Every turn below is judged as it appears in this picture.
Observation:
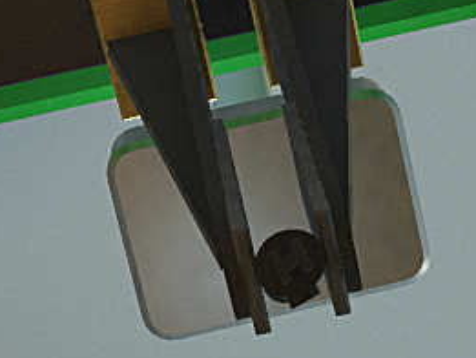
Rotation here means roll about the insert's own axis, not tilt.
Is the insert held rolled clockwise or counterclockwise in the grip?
Counterclockwise

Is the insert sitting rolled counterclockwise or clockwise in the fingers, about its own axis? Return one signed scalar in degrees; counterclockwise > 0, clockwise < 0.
+16
